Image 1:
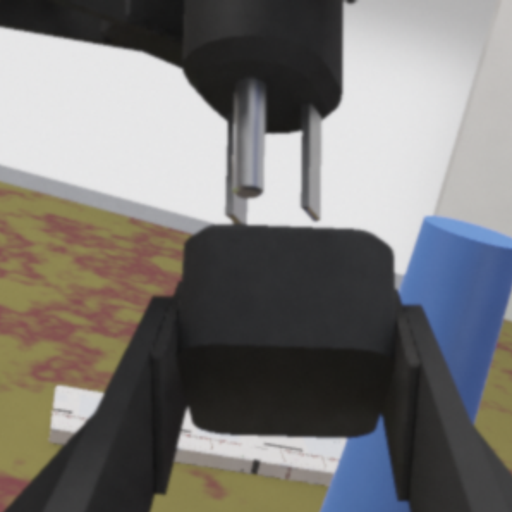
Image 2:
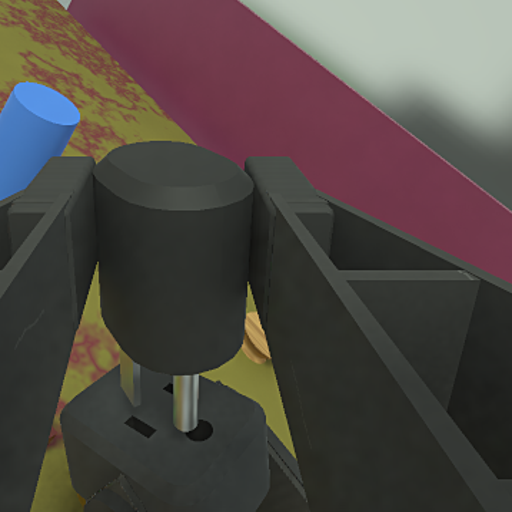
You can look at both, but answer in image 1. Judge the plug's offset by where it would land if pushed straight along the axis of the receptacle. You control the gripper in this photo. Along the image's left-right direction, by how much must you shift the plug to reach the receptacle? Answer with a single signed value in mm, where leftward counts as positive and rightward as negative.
-4.1 mm
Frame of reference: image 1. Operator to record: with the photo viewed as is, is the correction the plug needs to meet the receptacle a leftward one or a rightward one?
Rightward
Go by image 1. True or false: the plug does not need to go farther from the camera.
False
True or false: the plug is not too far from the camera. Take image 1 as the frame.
True
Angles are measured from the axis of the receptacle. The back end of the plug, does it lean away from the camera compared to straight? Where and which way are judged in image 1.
No
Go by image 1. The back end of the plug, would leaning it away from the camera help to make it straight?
Yes
